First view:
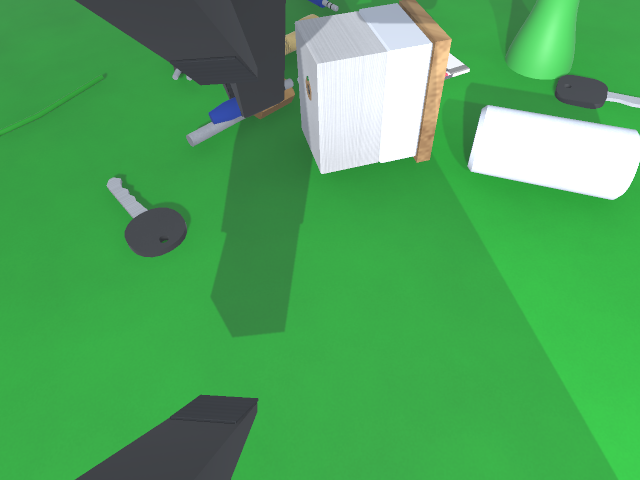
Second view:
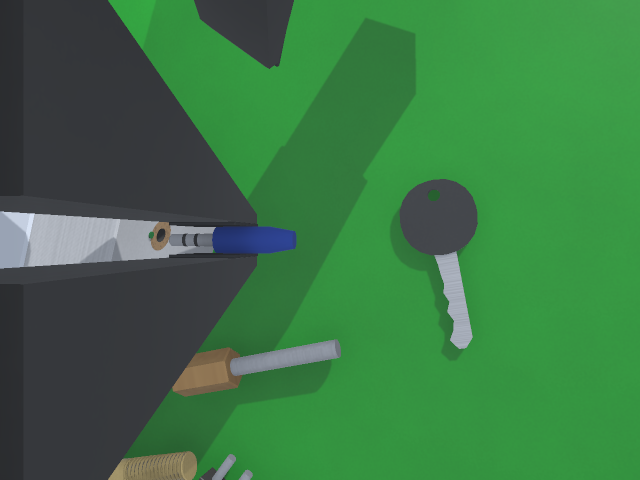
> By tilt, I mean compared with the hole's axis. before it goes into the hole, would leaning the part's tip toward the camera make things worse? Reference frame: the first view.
no
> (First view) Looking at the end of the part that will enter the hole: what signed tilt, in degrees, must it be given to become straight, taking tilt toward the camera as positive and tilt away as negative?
9°
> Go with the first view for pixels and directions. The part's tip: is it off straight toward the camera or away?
Away, by 9°.
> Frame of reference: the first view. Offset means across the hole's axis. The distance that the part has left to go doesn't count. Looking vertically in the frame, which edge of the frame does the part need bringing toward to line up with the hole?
The bottom edge
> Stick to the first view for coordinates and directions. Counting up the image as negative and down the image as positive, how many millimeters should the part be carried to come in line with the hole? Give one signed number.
+3.9 mm
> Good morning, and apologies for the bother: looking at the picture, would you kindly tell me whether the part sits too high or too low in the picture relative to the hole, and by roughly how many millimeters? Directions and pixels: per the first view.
Too high, by 3.9 mm
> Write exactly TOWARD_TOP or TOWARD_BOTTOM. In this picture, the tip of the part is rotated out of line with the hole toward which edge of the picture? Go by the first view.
TOWARD_TOP
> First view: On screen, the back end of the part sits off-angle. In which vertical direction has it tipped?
Down
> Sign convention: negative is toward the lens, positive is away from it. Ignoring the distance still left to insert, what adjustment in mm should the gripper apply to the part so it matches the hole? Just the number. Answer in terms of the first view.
2.7
